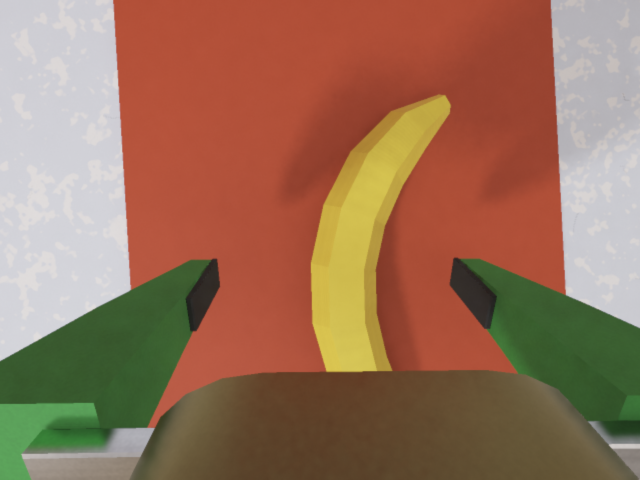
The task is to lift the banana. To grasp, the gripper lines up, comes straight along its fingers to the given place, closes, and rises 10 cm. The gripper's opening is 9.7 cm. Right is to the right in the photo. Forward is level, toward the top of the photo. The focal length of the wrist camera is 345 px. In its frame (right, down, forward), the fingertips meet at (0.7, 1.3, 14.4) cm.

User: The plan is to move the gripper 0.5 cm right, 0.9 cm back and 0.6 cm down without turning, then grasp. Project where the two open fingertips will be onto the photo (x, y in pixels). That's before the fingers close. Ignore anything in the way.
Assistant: (233, 290) and (455, 289)

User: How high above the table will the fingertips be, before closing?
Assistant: 3.7 cm

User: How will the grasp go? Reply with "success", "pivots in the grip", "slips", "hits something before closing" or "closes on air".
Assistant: closes on air

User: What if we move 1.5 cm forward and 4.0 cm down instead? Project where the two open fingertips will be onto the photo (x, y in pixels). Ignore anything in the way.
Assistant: (239, 236) and (421, 236)

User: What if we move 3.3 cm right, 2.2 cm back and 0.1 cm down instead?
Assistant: (298, 323) and (525, 321)

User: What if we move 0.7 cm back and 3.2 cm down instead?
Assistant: (235, 279) and (426, 278)

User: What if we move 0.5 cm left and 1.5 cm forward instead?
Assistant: (206, 236) and (438, 236)

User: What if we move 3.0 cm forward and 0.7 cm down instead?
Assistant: (223, 200) and (444, 200)

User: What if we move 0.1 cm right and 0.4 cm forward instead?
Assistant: (220, 262) and (452, 261)
